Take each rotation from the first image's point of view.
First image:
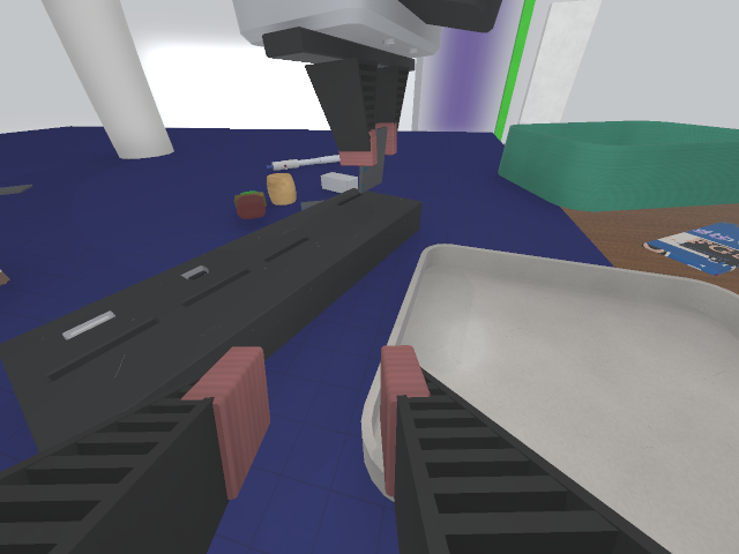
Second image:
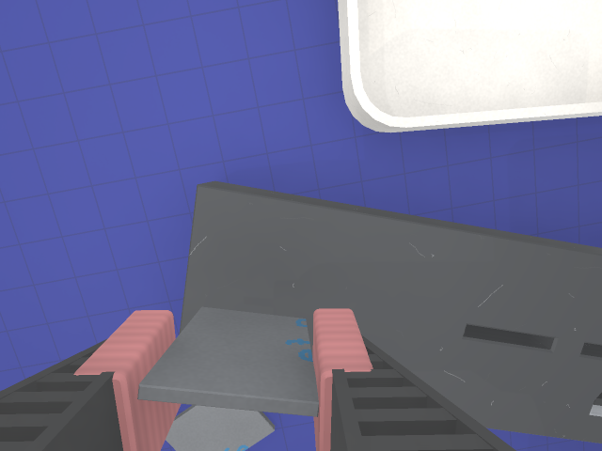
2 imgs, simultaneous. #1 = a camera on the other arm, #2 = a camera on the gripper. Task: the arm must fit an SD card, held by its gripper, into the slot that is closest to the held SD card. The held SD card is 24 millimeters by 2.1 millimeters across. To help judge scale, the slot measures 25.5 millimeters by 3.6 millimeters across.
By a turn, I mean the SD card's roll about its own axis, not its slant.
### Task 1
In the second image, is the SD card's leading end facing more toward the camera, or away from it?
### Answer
Away
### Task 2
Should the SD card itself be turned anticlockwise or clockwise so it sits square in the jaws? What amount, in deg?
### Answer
8° anticlockwise
